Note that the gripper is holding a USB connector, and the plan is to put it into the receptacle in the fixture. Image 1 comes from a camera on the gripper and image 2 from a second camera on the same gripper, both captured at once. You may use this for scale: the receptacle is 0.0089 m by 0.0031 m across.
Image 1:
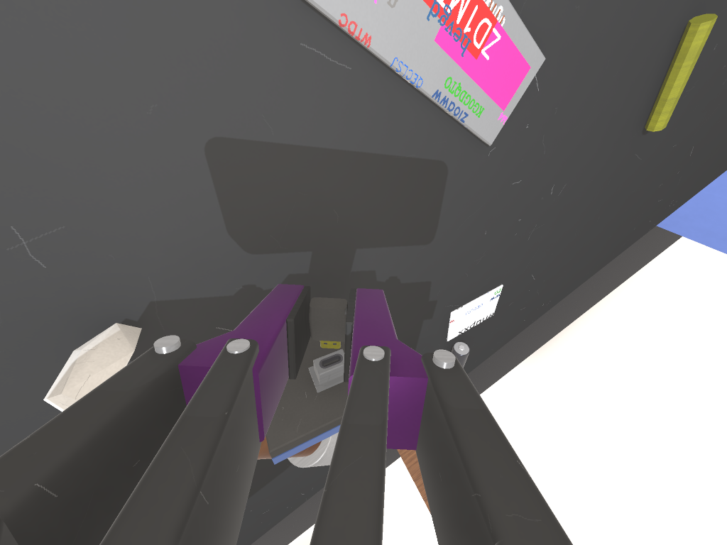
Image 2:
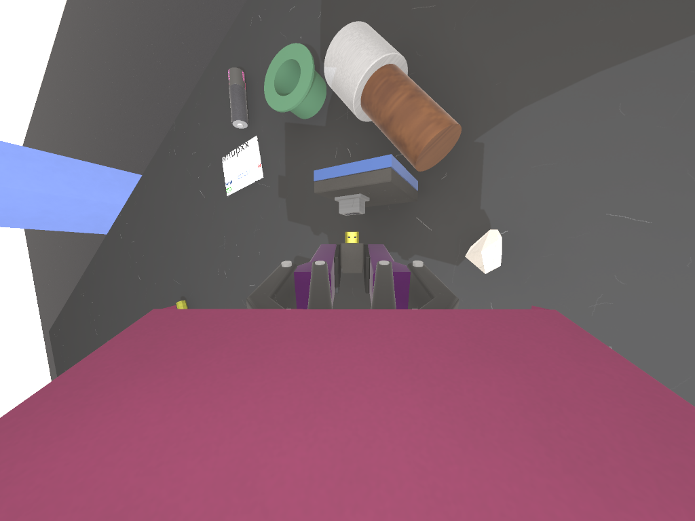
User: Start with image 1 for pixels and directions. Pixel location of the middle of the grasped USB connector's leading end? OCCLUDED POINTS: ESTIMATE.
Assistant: (330, 346)

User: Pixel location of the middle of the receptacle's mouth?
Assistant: (331, 361)

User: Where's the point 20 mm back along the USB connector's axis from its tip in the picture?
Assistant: (329, 312)

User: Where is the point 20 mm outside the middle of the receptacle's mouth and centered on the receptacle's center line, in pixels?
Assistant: (329, 331)

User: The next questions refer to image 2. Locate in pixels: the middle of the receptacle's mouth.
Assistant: (352, 213)

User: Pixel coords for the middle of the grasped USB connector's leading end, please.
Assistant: (352, 231)

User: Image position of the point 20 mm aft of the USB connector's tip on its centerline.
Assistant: (352, 264)

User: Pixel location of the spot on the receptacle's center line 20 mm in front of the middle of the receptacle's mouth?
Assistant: (352, 246)

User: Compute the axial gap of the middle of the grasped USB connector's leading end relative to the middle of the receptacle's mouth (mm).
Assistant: 11.0 mm

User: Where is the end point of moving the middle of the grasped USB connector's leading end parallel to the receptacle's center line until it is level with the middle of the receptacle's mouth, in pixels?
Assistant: (352, 213)

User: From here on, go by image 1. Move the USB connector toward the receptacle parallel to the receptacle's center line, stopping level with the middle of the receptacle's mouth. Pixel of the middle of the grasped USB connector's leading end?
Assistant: (331, 361)

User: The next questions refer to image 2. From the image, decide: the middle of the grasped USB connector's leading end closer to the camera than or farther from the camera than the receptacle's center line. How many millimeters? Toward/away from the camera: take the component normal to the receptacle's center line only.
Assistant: closer, 0.2 mm

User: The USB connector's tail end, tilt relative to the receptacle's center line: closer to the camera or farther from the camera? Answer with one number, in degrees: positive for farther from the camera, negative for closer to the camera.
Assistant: 0

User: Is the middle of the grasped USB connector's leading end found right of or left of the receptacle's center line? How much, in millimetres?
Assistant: left, 0.1 mm

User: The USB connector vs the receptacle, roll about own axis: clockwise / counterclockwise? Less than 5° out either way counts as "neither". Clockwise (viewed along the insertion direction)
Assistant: clockwise
